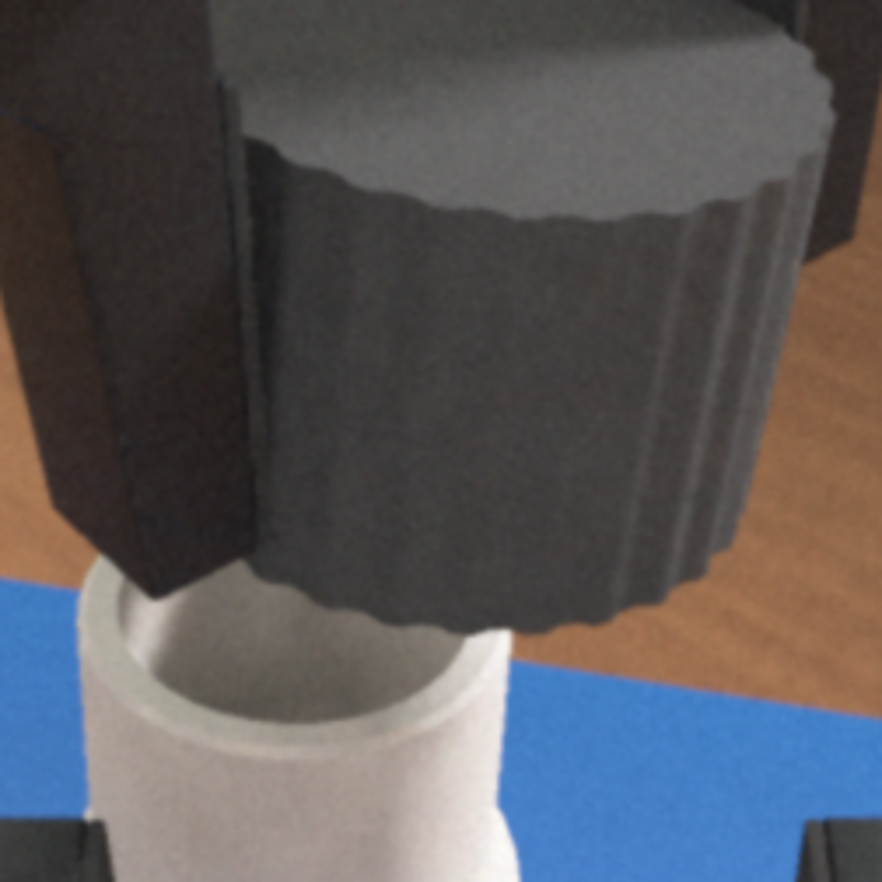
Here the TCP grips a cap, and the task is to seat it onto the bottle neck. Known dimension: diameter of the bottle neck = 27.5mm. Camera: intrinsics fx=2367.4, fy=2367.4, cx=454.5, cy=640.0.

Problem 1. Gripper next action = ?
Tilt the cap's top 3.3 degrees to the left and 2.6 degrees toward the viewer, pivoting on its bottom. Move the cap 0.92 cm to the left and 0.18 cm away from the viewer. Then push it straight on.

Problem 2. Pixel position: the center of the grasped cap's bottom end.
x=452, y=450

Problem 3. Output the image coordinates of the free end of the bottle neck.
x=295, y=602

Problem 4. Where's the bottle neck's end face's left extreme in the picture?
x=87, y=595

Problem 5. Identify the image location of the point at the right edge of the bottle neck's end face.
x=502, y=610

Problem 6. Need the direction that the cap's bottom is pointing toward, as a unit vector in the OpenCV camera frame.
[-0.11, 0.78, 0.62]

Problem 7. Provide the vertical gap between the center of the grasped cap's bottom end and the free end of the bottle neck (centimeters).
1.38

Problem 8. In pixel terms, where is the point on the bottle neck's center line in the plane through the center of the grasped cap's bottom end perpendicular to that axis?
x=297, y=426

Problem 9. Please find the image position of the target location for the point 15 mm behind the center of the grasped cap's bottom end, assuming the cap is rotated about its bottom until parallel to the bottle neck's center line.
x=466, y=231

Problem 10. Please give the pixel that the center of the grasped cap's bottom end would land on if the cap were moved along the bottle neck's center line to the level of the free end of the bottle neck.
x=440, y=626
